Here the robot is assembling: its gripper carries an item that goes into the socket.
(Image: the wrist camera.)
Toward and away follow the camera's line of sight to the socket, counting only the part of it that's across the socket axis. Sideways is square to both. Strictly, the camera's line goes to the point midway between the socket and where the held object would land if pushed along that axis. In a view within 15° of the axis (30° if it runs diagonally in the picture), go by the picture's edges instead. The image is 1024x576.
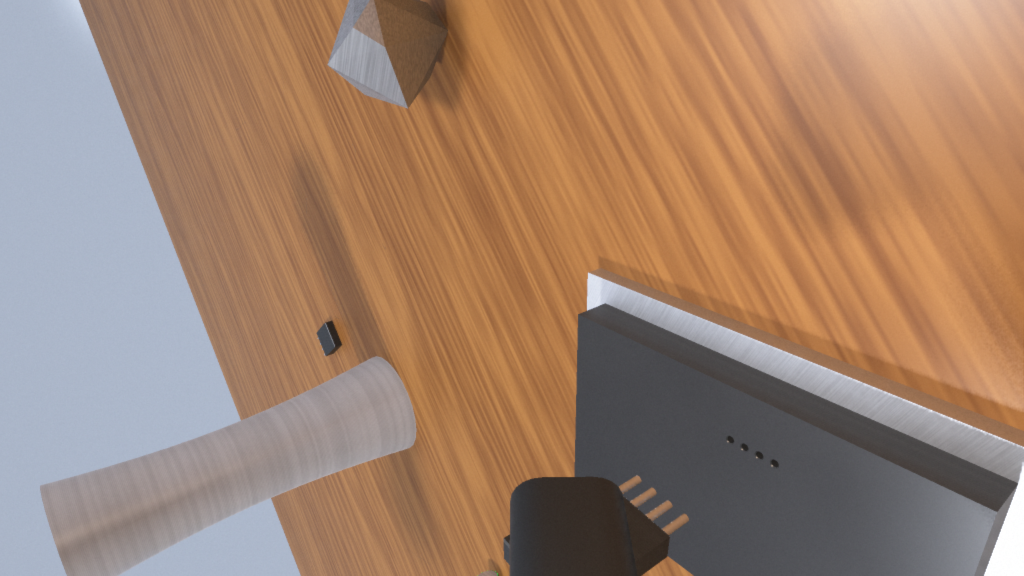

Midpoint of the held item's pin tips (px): [661, 497]
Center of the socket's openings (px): [751, 451]
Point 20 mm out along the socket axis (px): [693, 494]

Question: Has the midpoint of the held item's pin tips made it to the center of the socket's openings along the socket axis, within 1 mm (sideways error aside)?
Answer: No
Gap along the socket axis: 37 mm
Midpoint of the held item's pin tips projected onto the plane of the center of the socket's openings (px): [781, 413]

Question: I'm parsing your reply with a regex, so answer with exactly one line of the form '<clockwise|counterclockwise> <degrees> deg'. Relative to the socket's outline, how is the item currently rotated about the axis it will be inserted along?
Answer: clockwise 4 deg

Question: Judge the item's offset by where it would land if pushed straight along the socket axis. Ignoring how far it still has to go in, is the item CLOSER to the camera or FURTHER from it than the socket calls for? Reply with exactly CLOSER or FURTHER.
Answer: CLOSER

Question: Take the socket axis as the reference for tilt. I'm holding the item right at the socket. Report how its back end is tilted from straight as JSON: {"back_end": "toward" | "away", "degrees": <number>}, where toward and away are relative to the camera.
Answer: {"back_end": "away", "degrees": 5}
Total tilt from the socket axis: 5°
